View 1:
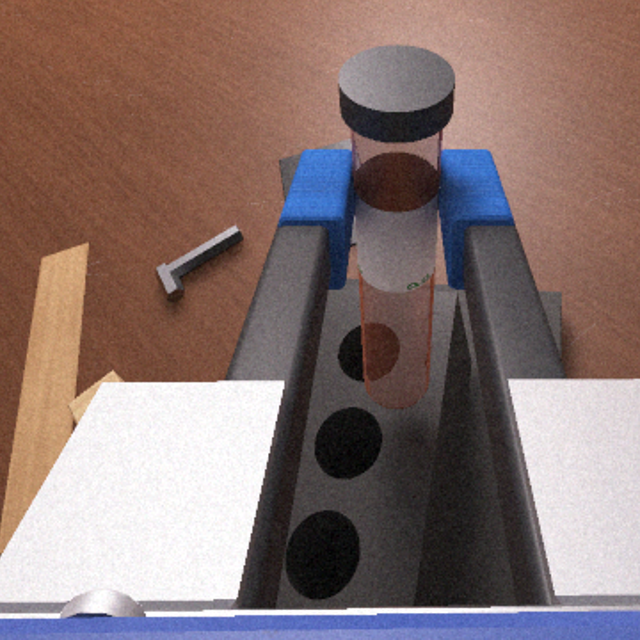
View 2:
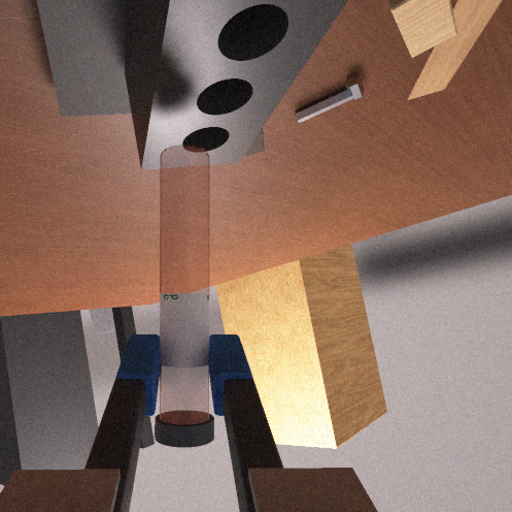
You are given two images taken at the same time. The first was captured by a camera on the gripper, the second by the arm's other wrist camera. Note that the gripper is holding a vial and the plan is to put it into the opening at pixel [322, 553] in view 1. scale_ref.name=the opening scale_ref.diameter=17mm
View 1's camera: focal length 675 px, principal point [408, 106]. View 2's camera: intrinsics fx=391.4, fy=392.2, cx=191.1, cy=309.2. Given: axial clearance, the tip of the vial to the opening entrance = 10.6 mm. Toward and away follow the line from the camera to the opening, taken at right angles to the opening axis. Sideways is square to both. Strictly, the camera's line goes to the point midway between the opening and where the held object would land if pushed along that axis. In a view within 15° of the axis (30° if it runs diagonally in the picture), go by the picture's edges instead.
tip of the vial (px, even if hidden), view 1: [396, 380]
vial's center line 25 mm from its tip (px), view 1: [396, 318]
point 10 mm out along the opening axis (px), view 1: [310, 539]
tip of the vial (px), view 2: [184, 154]
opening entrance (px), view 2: [252, 34]
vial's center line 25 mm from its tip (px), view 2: [184, 232]
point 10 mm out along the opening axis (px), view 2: [260, 74]
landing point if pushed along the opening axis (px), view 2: [179, 122]
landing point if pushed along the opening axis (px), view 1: [403, 399]
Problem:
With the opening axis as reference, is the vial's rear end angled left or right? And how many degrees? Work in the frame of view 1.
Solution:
11° right
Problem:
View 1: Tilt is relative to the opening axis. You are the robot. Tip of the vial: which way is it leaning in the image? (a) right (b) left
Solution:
b
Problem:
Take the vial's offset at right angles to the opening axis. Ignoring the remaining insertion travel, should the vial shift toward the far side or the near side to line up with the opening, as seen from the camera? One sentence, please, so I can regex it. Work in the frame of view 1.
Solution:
It should shift toward the near side.
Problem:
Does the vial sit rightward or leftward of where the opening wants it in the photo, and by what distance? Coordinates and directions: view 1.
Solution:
Rightward, 32.7 mm
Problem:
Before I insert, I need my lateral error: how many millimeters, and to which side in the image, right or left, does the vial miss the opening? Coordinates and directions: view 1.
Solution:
32.7 mm, right
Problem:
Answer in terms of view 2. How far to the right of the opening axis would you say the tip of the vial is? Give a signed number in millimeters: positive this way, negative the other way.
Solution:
-24.1
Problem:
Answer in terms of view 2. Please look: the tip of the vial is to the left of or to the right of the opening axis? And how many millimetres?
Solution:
24.1 mm left
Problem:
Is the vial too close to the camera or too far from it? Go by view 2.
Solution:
Too far
